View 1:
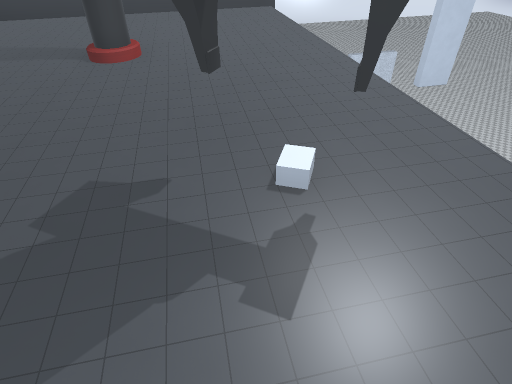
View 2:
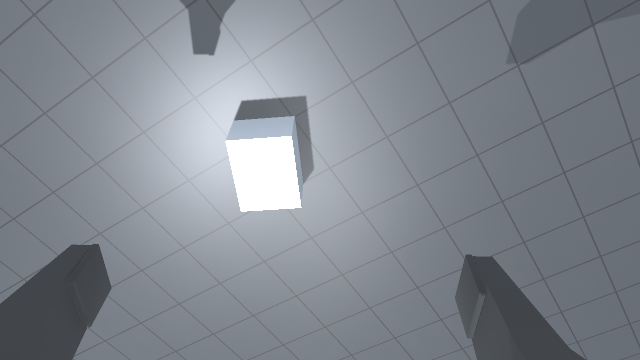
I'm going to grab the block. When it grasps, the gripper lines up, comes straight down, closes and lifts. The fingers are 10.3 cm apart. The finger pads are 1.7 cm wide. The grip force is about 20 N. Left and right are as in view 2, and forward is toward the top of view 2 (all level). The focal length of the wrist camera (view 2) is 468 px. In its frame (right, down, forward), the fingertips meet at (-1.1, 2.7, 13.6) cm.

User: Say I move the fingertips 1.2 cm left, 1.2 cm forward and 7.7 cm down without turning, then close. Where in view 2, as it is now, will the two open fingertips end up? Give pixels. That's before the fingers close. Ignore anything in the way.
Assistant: (144, 116) and (391, 123)

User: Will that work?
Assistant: Yes

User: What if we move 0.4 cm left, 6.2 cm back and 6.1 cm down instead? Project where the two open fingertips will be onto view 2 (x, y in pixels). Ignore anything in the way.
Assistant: (182, 274) and (400, 281)

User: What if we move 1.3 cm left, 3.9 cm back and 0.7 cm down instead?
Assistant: (105, 335) and (400, 344)

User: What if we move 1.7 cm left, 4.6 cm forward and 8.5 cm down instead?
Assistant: (122, 28) and (384, 36)

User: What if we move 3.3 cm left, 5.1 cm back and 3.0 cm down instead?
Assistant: (85, 309) and (339, 316)

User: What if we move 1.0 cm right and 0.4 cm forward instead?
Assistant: (138, 256) and (497, 267)
